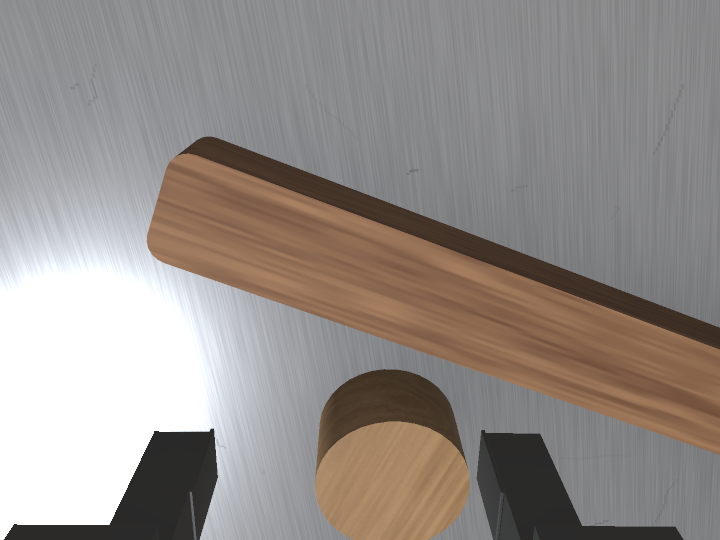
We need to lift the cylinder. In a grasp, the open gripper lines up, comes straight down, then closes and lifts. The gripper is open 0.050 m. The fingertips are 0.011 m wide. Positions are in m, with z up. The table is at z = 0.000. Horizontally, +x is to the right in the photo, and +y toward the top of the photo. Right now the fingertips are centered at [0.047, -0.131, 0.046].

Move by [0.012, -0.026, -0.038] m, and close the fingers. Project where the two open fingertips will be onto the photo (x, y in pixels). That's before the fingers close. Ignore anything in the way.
[298, 444] and [490, 445]

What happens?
It's held firmly, and lifts cleanly.
